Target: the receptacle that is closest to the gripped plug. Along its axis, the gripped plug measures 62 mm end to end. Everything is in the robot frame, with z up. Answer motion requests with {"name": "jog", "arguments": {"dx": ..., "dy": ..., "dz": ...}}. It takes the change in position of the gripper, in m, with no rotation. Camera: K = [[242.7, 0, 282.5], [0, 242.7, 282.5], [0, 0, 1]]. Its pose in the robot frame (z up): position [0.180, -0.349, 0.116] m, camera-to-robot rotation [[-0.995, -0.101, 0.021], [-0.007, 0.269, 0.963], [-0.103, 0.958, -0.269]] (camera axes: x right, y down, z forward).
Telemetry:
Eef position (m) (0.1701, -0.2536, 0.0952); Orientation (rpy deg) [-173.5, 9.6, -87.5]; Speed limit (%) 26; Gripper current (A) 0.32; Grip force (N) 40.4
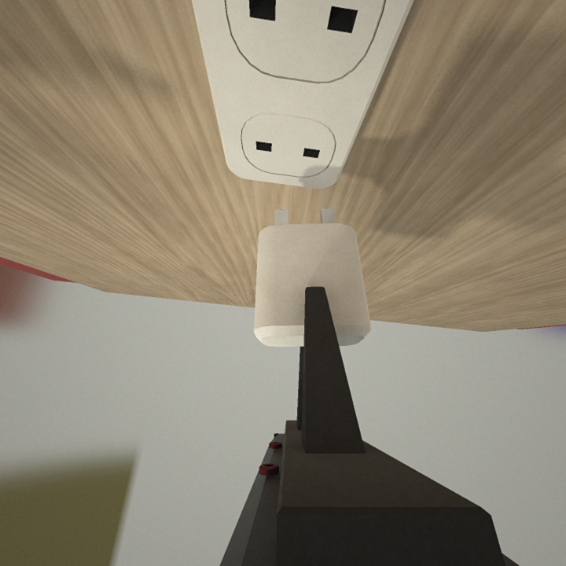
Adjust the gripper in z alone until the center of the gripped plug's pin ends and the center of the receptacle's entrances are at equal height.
{"name": "jog", "arguments": {"dx": 0.0000, "dy": 0.0000, "dz": -0.0233}}

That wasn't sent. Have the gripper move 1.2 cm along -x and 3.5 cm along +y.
{"name": "jog", "arguments": {"dx": -0.0120, "dy": 0.0350, "dz": 0.0000}}
